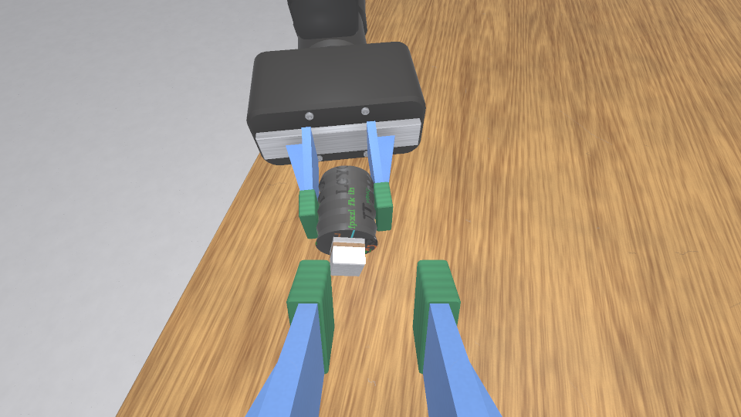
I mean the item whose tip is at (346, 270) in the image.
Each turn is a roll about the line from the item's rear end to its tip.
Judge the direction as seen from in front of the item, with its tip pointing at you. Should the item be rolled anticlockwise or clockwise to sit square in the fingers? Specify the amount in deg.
Anticlockwise, 12.6 deg

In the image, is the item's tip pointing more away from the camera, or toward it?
Toward
